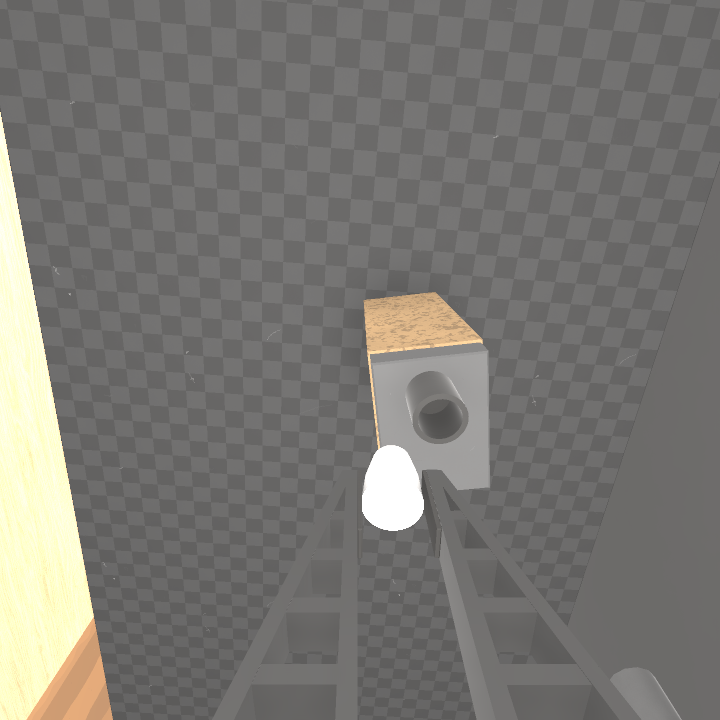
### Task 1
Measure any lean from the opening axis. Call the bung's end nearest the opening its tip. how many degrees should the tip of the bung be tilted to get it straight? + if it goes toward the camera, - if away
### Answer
+2°
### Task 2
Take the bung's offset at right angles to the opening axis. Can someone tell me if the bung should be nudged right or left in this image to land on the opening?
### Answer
It should be nudged right.
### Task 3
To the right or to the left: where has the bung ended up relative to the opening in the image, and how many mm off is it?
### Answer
To the left, 22 mm
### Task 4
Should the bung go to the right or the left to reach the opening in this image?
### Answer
The right
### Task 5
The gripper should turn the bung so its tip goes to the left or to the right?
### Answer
So the tip goes to the left.
